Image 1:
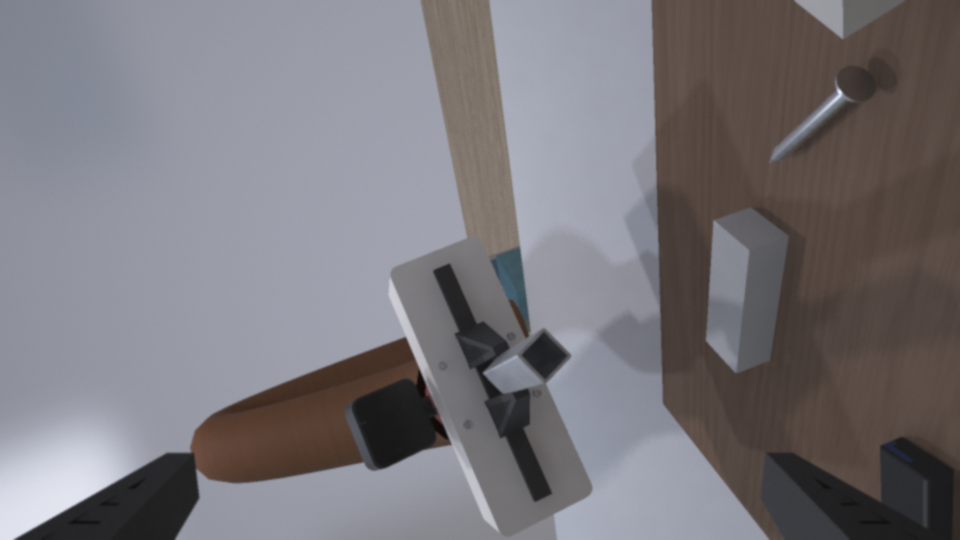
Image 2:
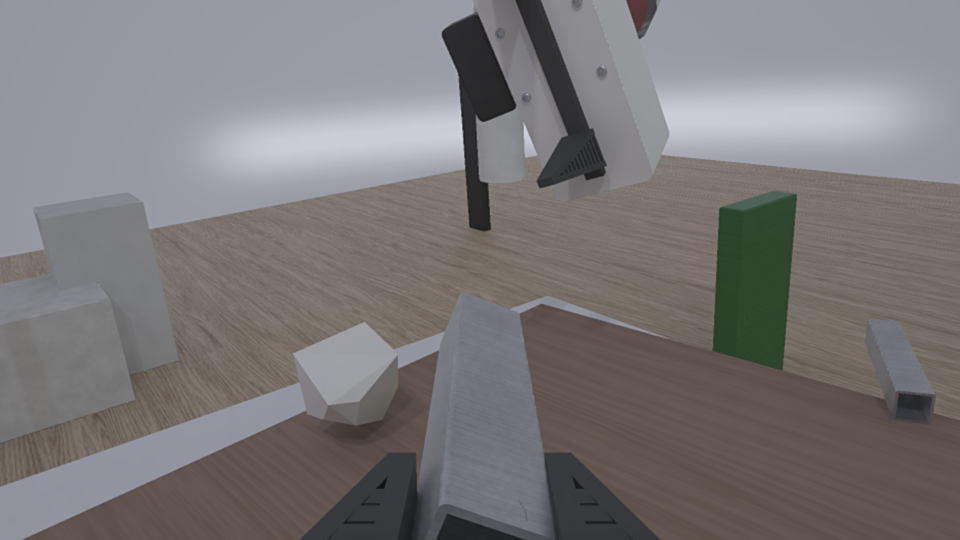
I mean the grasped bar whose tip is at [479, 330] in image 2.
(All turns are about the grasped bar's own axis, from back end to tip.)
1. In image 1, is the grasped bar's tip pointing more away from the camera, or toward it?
toward
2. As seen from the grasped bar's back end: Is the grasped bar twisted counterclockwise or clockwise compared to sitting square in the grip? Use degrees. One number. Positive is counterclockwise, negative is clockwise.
-21.0
